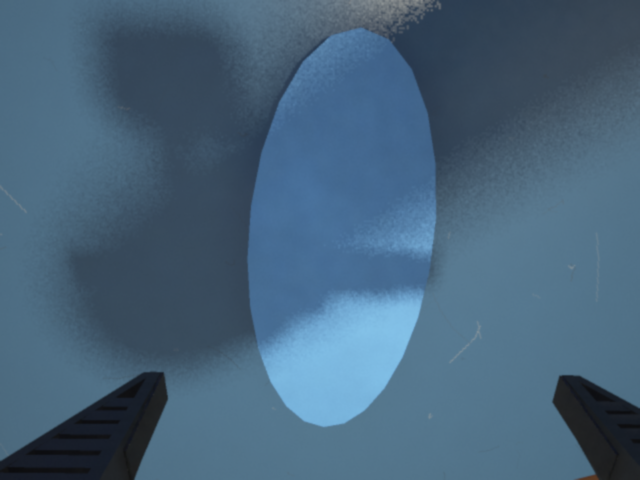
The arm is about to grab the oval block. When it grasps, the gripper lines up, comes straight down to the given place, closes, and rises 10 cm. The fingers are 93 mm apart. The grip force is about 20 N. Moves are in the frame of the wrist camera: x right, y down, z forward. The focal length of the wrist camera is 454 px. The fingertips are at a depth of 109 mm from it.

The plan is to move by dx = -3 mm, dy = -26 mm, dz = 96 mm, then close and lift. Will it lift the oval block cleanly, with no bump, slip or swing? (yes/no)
yes

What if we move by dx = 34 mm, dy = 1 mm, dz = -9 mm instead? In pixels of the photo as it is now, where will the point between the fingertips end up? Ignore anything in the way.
(516, 405)

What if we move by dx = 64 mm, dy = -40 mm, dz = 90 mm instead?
(488, 229)
